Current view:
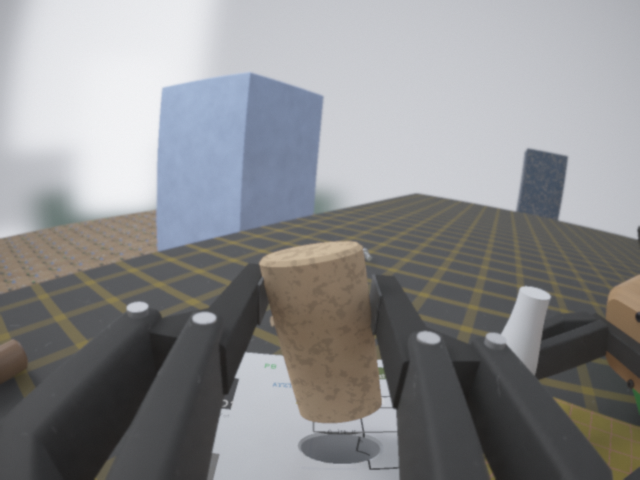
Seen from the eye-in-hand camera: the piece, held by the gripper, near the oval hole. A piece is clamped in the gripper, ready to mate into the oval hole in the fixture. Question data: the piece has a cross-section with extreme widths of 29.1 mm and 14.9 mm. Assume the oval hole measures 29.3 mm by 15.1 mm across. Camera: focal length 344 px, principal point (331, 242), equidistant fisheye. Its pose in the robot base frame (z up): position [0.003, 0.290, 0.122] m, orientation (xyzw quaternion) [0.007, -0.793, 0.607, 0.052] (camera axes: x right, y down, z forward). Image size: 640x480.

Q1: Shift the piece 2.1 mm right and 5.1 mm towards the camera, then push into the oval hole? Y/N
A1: No. Tilt the piece's rear end 14° right and 3° away from the camera, pivoting on its bottom. Turn it 3° counterclockwise, as seen from its rear end. Then make that move, and slide it straight in.
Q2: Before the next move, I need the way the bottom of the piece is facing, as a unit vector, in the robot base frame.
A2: [-0.25, -0.01, -0.97]
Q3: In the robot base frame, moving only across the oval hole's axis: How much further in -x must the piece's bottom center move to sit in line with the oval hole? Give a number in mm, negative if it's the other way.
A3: 1.1
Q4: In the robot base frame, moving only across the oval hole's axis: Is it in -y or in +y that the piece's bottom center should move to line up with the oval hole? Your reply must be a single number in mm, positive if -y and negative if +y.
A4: -5.4
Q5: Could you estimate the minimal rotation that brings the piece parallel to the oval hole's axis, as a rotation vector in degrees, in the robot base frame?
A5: [0, -14, 0]
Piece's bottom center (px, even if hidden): (341, 410)
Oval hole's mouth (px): (341, 447)
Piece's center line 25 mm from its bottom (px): (329, 354)
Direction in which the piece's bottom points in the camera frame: [0.16, 0.95, 0.28]
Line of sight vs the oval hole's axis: 41°
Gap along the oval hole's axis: 14.1 mm
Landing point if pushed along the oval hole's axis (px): (337, 436)
